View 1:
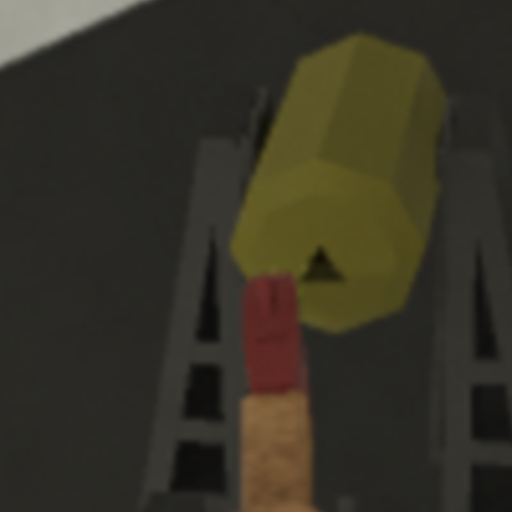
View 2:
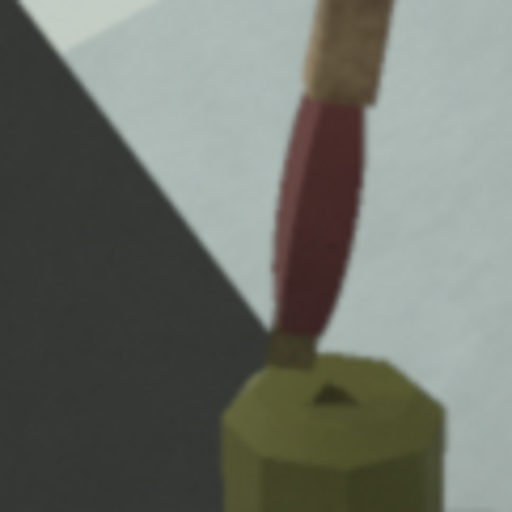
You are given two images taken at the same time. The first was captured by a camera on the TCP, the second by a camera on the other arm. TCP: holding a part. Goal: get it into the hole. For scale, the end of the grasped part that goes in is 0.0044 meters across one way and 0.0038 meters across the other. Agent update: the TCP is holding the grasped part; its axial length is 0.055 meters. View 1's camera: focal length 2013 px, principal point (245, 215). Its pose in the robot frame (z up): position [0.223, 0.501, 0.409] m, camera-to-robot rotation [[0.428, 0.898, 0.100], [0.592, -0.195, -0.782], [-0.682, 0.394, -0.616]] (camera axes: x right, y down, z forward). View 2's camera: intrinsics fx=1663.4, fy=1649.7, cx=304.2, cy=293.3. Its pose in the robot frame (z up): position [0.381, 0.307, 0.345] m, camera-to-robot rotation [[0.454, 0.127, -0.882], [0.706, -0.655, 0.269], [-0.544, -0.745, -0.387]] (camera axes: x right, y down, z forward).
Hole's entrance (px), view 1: (321, 271)
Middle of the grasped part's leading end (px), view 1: (276, 288)
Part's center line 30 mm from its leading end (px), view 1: (277, 454)
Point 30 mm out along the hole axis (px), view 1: (271, 434)
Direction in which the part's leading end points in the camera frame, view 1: [0.01, -0.46, 0.89]
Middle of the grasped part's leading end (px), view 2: (287, 363)
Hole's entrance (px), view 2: (333, 396)
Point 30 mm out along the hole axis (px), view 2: (335, 74)
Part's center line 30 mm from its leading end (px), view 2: (348, 38)
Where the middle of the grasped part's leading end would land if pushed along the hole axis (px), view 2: (287, 397)
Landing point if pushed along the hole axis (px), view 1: (282, 271)
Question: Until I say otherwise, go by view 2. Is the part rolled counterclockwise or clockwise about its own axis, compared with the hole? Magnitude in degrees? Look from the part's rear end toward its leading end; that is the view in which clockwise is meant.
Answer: Hard to tell from this view: somewhere between 6° clockwise and 26° counterclockwise. A closer look or another angle would help.
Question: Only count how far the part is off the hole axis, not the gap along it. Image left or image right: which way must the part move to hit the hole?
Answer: Image right
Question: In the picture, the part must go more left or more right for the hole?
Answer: More right
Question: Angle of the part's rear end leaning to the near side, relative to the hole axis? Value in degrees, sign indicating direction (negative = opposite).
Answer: -1
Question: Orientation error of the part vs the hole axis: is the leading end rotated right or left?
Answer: Left
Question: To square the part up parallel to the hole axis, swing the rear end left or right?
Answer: Left
